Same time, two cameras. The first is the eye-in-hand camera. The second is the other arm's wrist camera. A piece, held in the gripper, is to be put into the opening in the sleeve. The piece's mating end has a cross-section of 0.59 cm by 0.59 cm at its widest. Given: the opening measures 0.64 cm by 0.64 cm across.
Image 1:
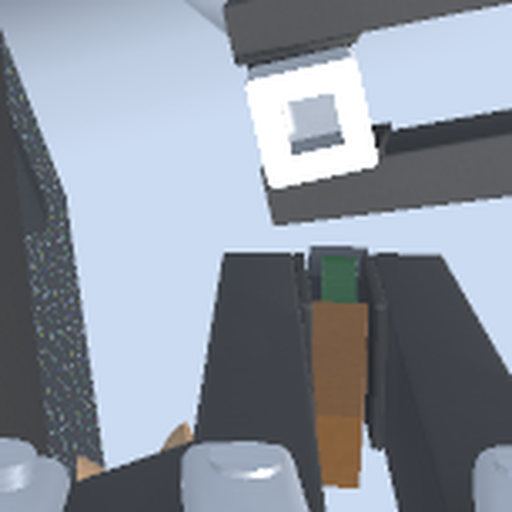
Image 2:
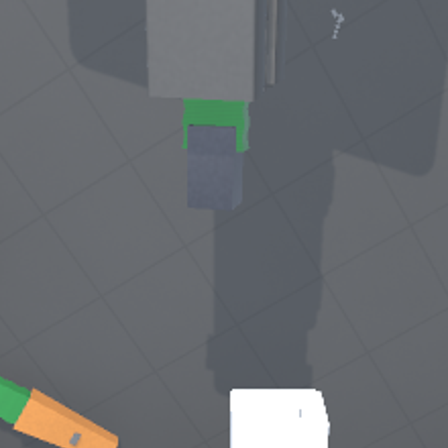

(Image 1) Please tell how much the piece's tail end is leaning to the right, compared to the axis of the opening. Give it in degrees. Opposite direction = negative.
-2

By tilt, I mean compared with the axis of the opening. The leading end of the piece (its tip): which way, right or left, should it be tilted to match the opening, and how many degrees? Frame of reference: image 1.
Left, 2°

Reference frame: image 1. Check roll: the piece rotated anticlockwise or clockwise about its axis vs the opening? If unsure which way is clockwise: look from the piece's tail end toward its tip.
clockwise

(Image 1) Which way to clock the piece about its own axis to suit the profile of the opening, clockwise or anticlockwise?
anticlockwise

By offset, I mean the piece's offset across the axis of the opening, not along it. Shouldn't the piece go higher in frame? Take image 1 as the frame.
Yes

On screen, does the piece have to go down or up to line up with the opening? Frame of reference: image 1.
Up

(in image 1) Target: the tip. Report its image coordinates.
(337, 273)

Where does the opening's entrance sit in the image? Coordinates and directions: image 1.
(312, 123)

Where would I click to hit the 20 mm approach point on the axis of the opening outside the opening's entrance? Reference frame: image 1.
(317, 165)

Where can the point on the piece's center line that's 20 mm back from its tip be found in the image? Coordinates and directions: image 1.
(337, 342)

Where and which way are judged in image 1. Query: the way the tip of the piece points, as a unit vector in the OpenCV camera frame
[0.08, -0.23, 0.97]

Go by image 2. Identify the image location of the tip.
(214, 205)

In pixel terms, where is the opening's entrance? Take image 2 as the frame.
(278, 408)

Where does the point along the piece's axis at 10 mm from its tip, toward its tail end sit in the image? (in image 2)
(216, 126)

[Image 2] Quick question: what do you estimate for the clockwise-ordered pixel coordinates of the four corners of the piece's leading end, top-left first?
(186, 207), (198, 199), (241, 202), (232, 210)

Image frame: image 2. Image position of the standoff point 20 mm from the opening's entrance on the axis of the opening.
(283, 270)

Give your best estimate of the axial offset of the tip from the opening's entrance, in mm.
28.6 mm

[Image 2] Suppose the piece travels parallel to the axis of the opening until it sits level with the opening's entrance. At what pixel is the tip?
(212, 406)

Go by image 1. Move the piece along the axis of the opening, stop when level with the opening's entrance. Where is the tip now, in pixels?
(327, 200)

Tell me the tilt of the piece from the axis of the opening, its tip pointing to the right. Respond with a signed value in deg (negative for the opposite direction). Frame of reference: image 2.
0

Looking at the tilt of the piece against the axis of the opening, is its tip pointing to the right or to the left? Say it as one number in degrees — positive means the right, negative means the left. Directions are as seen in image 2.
0

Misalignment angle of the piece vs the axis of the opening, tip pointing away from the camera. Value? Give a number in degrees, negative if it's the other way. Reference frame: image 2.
-2
